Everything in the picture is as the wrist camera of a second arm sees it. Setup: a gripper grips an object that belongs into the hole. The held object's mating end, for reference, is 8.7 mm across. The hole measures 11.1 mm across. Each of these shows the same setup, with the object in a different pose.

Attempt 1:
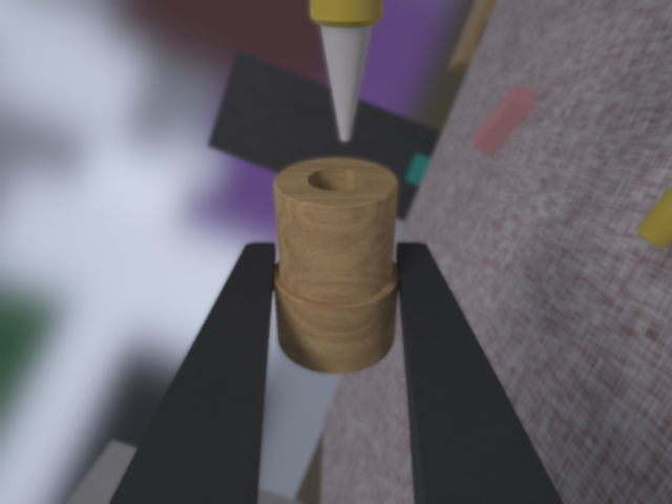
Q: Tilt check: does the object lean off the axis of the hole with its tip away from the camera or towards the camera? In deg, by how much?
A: 0°
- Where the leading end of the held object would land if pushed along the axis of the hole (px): (344,180)
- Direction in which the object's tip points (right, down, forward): [0.00, 0.86, 0.51]

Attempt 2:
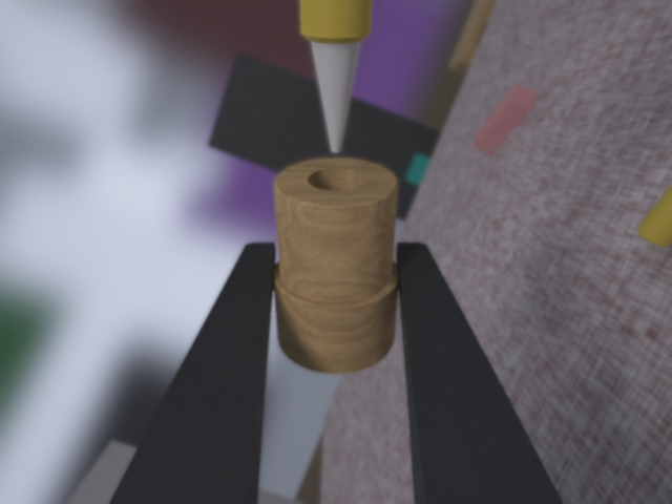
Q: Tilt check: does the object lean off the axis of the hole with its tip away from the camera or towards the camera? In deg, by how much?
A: 0°
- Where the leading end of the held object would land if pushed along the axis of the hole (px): (335,179)
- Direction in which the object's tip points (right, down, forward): [0.00, 0.86, 0.51]

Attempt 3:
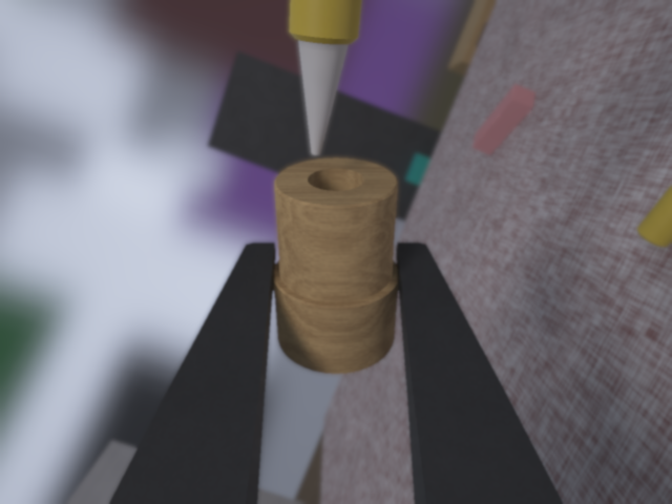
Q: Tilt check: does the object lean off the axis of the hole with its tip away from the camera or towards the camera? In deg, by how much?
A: Towards, 3°
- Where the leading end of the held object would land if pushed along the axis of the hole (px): (316,181)
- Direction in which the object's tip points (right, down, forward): [-0.08, 0.88, 0.46]

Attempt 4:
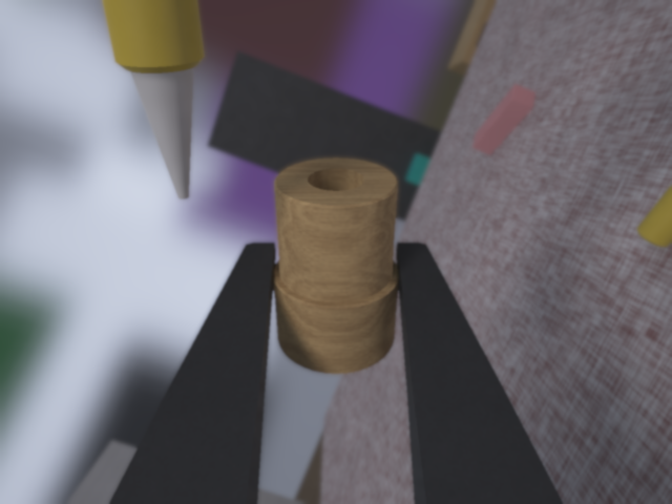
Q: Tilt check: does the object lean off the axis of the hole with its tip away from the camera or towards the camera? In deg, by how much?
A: 0°
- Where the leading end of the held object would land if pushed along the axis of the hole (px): (188,226)
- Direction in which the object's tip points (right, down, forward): [0.00, 0.86, 0.51]
